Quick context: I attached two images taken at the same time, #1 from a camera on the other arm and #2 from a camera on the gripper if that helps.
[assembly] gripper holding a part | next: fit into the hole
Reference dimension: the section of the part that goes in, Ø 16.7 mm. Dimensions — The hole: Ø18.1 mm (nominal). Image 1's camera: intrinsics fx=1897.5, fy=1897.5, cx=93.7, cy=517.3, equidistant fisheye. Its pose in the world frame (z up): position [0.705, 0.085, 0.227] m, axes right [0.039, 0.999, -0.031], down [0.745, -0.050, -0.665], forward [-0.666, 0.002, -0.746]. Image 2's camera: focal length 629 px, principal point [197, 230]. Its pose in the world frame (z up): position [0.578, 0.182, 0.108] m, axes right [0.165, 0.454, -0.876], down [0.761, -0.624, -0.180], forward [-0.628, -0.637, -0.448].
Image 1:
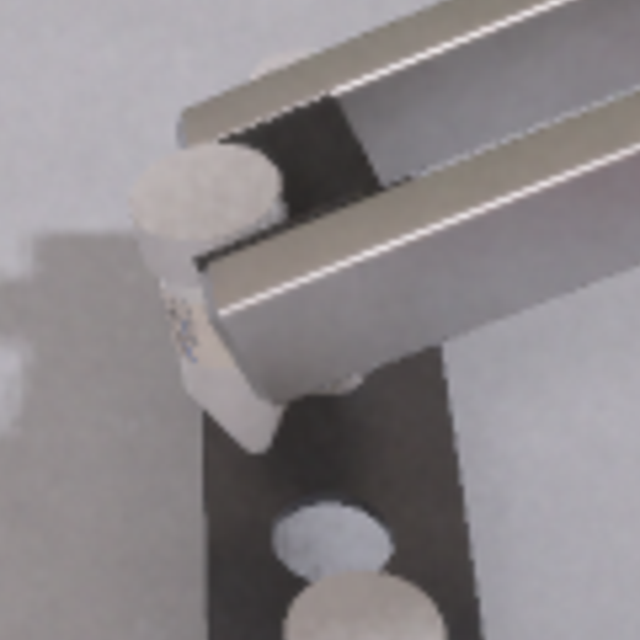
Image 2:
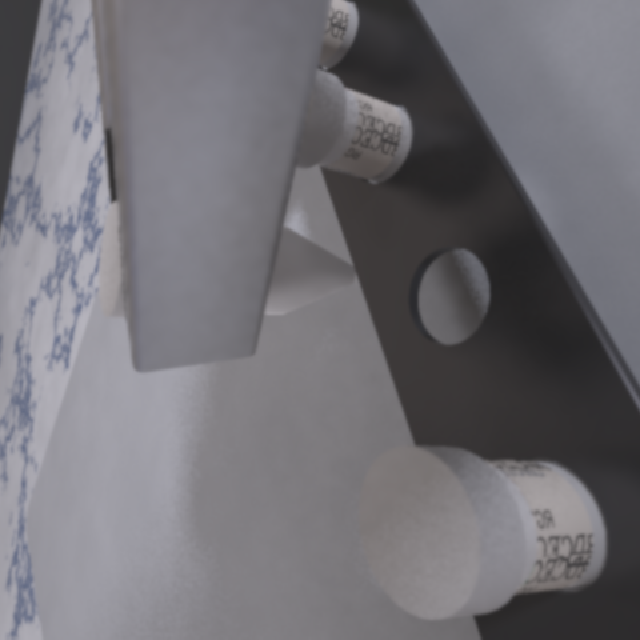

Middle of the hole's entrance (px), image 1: [333, 537]
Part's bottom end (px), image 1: [256, 442]
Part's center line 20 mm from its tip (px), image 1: [236, 344]
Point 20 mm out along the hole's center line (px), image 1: [341, 444]
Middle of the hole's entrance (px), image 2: [446, 295]
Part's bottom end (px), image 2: [349, 275]
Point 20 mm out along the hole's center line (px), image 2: [364, 279]
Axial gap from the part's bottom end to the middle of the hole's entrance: 10.4 mm
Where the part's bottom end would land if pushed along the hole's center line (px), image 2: [388, 282]
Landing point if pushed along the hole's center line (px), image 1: [254, 489]

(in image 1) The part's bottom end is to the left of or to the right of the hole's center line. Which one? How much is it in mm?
12.3 mm left

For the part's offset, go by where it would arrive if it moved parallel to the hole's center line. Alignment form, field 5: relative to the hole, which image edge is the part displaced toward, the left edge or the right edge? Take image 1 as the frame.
Left edge

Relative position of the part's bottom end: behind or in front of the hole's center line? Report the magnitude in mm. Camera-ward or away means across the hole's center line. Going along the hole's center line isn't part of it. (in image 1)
8.6 mm behind

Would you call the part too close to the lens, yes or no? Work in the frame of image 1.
No

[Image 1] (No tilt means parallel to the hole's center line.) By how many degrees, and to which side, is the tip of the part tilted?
10° to the right

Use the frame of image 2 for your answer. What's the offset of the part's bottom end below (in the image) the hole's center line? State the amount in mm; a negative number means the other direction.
-0.3
